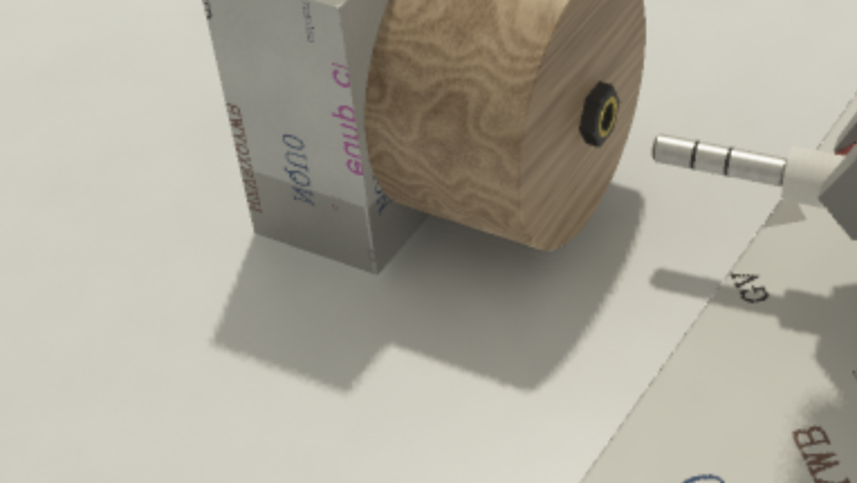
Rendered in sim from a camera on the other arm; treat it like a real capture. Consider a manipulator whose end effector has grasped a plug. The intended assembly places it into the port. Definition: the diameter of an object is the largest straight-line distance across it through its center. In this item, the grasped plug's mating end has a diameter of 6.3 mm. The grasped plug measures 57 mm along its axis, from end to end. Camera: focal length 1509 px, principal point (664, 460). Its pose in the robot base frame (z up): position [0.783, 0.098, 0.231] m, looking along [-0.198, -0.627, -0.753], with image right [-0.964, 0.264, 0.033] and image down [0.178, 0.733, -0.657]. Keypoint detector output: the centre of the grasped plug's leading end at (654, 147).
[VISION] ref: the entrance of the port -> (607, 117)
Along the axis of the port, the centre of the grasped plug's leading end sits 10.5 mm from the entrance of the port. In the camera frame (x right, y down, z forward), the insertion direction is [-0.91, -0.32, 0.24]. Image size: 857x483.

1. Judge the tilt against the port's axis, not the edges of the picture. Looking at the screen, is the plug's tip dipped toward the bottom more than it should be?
Yes
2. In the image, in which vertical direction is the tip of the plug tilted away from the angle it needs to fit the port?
Down
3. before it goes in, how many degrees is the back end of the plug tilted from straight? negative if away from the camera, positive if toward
-7°
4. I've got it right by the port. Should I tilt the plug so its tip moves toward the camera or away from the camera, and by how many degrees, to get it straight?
Tip away from the camera, 7°
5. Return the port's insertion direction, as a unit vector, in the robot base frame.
[0.77, -0.63, 0.00]
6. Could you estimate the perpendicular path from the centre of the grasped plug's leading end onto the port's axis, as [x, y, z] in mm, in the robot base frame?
[1.2, 1.5, 5.8]
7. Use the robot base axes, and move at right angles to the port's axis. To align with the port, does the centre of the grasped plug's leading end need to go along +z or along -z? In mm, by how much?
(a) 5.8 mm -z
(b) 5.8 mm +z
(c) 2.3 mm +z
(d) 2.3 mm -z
b
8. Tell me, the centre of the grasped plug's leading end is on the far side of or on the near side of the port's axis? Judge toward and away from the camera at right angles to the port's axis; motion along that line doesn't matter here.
far side
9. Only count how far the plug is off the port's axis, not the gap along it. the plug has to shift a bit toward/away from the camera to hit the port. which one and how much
toward, 5.1 mm
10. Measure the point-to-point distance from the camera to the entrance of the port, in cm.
33.8 cm
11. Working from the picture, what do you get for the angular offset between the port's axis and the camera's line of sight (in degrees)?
70 deg
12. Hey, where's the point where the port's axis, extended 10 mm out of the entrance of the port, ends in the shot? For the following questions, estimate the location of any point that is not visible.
(649, 129)
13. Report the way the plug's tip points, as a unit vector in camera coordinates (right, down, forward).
[-0.96, -0.22, 0.15]
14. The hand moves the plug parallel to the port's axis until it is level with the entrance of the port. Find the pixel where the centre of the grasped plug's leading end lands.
(611, 134)
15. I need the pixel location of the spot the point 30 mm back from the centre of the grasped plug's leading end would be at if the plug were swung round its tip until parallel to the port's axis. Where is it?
(781, 185)
